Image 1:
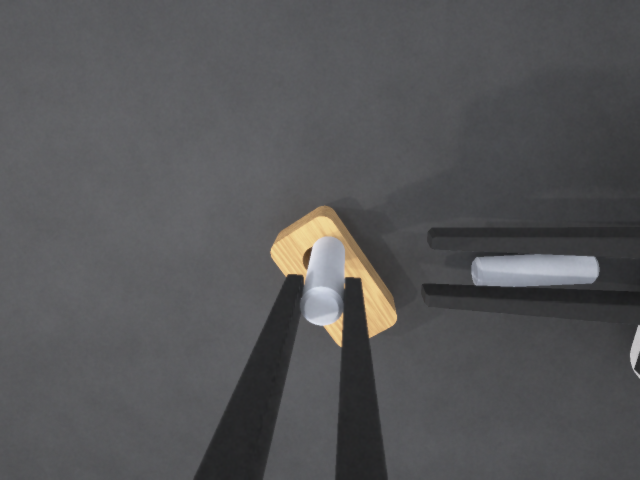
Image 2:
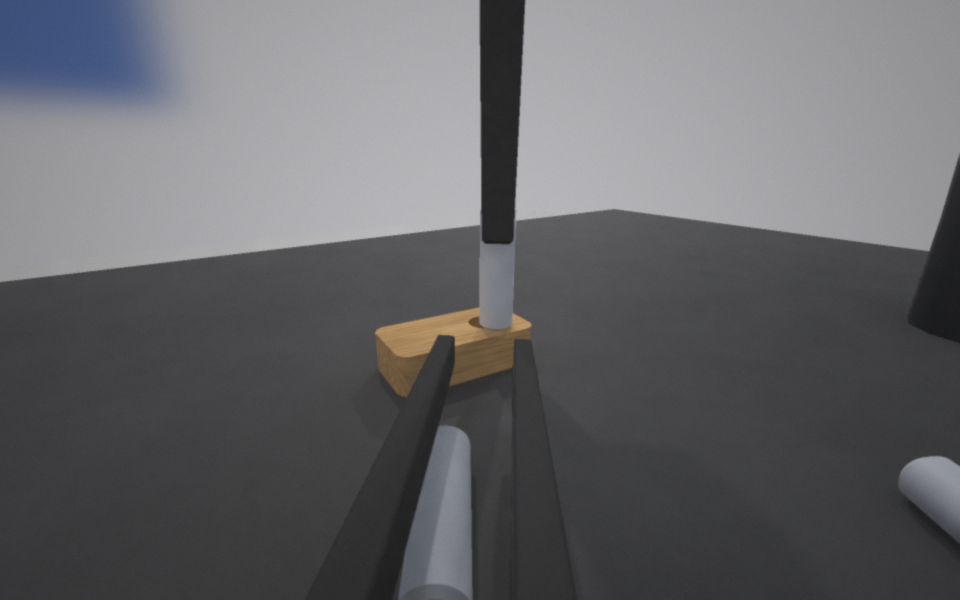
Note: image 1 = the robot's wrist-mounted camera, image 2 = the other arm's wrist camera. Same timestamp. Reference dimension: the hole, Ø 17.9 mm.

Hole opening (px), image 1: (318, 260)
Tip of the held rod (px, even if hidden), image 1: (328, 250)
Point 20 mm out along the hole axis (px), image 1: (315, 276)
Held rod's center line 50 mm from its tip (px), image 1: (323, 293)
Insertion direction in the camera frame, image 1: [0.07, -0.34, 0.94]
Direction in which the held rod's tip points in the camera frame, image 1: [0.07, -0.34, 0.94]
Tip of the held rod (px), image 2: (495, 325)
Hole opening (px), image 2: (484, 322)
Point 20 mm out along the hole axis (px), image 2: (484, 287)
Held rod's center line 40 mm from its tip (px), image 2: (497, 252)
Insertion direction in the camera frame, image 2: [-0.01, 0.94, 0.33]
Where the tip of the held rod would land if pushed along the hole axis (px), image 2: (495, 326)
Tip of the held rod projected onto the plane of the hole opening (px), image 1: (328, 250)
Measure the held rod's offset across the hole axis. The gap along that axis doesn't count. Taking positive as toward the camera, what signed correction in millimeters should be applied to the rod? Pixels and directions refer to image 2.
-6 mm
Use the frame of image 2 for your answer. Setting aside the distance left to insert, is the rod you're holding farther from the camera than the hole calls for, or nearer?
Nearer
